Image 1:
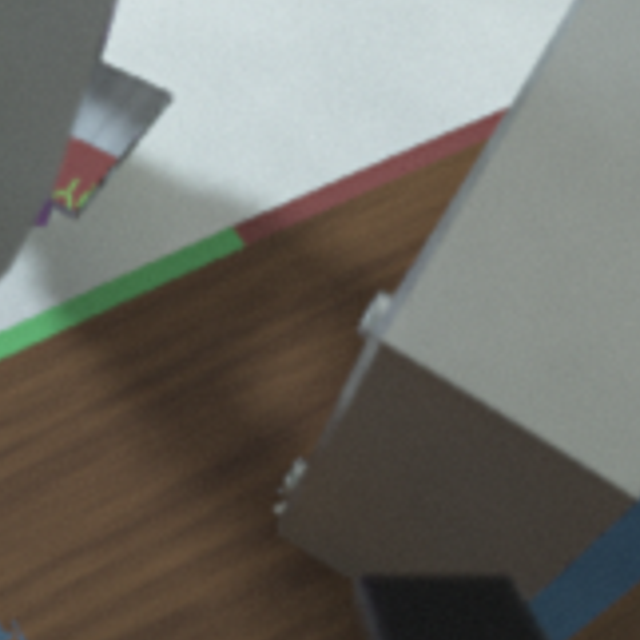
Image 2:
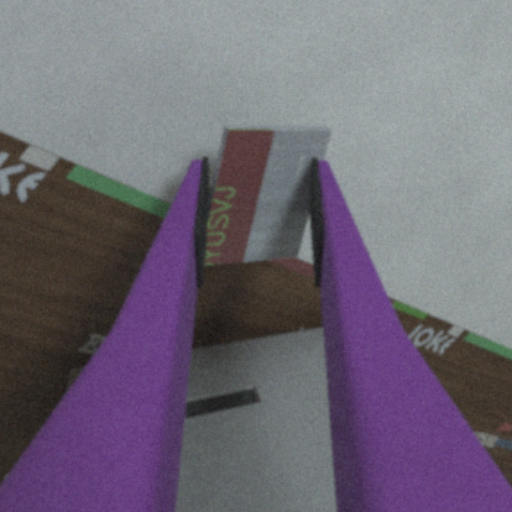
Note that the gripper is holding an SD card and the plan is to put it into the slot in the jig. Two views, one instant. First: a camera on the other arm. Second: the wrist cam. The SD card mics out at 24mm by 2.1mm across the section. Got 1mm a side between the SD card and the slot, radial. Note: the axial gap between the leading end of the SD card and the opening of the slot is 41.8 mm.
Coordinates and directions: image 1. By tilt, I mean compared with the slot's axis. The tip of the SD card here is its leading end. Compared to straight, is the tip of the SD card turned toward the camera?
Yes
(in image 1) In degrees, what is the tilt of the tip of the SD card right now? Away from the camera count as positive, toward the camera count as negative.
-7°
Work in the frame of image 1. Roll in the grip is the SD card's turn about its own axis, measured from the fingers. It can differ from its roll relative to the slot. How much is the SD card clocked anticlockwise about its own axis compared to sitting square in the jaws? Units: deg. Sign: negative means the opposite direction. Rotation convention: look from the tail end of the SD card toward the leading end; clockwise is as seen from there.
24
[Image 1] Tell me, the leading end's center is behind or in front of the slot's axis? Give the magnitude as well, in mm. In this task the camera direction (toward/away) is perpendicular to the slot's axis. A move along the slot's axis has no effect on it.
3.7 mm behind
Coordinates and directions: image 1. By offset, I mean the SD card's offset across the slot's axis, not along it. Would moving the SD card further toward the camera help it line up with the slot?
Yes
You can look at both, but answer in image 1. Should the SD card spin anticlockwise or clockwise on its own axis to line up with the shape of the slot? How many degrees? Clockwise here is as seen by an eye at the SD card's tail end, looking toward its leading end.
0°
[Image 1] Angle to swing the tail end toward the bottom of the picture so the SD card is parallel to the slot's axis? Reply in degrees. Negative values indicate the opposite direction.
-3
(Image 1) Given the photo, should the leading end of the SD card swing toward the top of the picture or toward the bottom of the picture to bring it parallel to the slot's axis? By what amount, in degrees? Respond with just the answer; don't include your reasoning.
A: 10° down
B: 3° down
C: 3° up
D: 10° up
B
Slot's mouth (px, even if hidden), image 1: [404, 305]
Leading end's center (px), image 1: [126, 154]
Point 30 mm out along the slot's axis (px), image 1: [201, 188]
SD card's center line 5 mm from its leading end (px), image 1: [94, 139]
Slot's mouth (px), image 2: [207, 404]
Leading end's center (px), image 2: [247, 258]
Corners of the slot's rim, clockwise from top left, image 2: [152, 407], [253, 387], [259, 400], [156, 423]
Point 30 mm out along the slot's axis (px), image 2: [236, 311]
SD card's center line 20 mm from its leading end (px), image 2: [267, 178]
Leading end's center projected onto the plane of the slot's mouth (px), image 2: [207, 390]
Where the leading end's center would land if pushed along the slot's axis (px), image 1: [401, 312]
